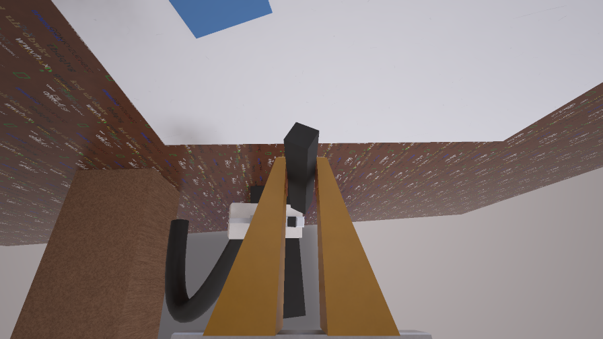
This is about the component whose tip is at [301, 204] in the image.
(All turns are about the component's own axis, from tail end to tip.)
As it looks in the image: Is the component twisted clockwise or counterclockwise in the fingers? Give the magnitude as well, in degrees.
clockwise, 27°
